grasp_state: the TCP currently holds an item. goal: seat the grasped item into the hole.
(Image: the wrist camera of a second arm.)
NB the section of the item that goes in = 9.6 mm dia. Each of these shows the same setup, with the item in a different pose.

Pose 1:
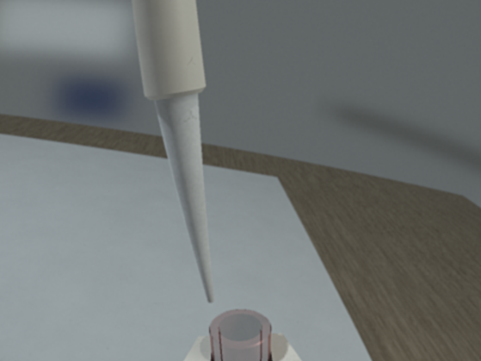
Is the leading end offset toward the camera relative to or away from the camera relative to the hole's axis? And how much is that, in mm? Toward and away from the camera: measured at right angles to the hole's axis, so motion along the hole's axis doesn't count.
Away, 3.8 mm

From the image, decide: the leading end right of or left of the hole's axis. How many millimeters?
Left, 7.5 mm

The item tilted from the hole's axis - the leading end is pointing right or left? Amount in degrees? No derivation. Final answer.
Right, 5°
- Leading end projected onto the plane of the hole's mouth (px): [212, 319]
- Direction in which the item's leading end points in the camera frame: [0.10, 0.92, 0.37]

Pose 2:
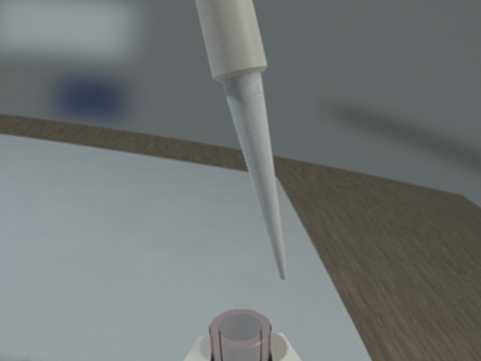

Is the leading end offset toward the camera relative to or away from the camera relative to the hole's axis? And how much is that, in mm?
Away, 7.5 mm

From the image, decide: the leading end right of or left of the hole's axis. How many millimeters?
Right, 11.9 mm

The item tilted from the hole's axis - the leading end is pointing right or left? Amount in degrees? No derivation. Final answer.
Right, 11°
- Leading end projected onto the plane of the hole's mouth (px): [282, 310]
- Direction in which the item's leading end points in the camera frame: [0.21, 0.94, 0.25]

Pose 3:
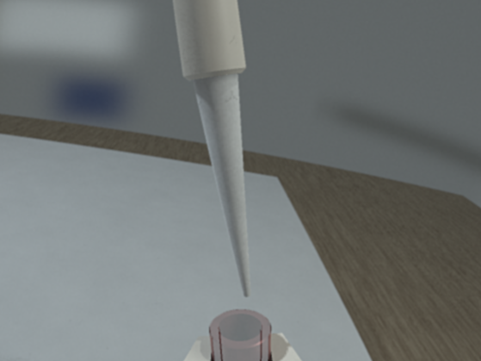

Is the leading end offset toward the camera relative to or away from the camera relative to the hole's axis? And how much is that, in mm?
Away, 0.4 mm

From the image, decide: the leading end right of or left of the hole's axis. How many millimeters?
Right, 2.1 mm

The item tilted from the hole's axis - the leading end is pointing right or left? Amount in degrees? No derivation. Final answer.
Right, 6°
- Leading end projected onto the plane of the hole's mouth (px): [247, 325]
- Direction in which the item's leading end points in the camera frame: [0.12, 0.94, 0.33]

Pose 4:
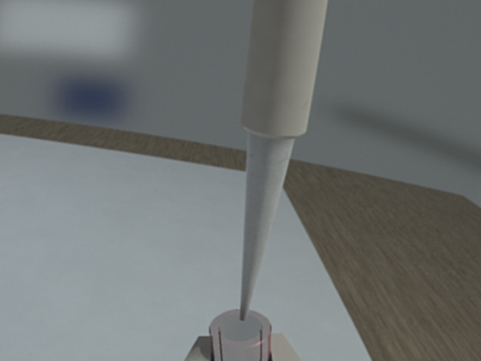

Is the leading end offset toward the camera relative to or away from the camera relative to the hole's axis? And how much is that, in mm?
Away, 2.8 mm

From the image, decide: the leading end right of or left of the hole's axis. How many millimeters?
Right, 0.9 mm

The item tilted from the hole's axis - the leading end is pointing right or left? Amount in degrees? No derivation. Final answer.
Left, 7°
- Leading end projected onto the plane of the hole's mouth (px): [243, 320]
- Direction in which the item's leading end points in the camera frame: [-0.11, 0.87, 0.48]

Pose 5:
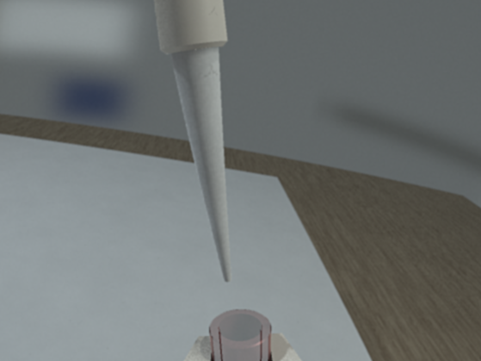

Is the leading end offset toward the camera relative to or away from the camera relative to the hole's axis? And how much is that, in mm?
Toward, 0.7 mm

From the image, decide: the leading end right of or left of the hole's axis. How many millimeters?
Left, 2.6 mm

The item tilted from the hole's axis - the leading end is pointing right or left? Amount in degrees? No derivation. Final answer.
Right, 5°
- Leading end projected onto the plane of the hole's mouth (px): [230, 328]
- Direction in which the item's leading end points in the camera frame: [0.10, 0.91, 0.39]

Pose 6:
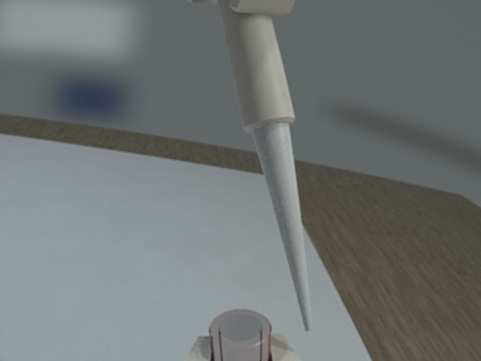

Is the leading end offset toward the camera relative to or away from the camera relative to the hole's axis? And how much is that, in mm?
Toward, 1.3 mm

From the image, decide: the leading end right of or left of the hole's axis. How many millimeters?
Right, 18.6 mm

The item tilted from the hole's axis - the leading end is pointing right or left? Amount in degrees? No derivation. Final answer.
Right, 12°
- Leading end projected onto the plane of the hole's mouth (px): [308, 331]
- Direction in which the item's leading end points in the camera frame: [0.20, 0.98, 0.01]

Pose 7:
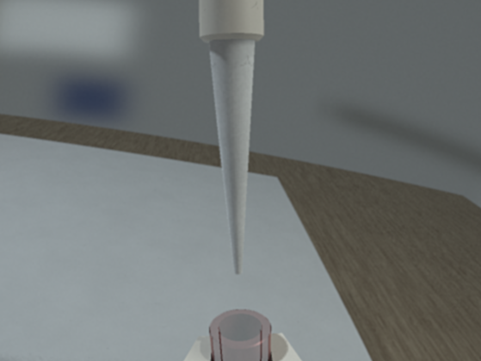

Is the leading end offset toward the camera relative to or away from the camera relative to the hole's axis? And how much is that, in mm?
0.0 mm

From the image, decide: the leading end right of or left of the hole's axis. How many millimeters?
0.0 mm

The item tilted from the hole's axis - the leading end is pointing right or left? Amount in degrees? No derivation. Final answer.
0°
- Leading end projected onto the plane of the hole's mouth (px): [240, 326]
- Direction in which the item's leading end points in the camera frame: [0.02, 0.94, 0.33]
